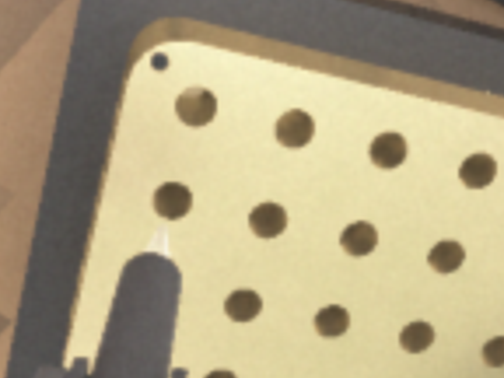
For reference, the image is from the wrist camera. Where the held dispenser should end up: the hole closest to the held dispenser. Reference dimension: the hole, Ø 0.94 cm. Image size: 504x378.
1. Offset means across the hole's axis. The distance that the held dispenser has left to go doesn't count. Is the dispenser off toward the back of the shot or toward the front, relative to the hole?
Toward the back

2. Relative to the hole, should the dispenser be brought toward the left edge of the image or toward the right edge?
It should be brought toward the right edge.

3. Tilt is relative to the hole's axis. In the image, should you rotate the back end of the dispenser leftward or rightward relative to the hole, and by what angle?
Rightward, 6°
